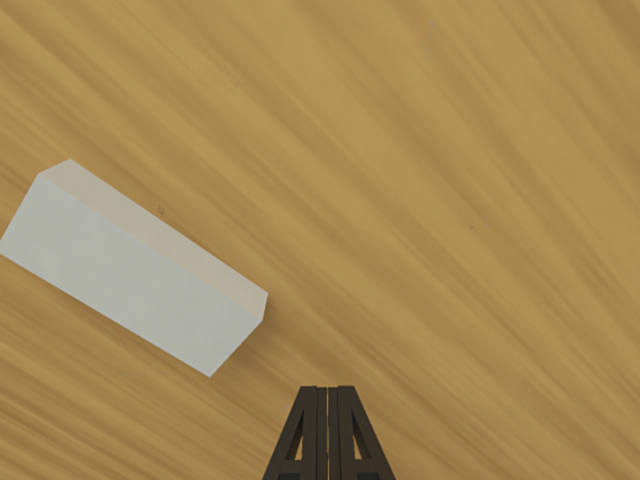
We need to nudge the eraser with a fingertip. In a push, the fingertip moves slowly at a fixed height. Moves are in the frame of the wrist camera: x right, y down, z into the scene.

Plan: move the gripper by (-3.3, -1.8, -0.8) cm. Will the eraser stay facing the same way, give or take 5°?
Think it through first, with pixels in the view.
The push goes from (327, 393) to (186, 329).
In the view, it goes mostly left.
The center of mass is at (143, 273).
The push's line passes below the center of mass.
Pushing left, below the center of mass, turns it clockwise.
Answer: No
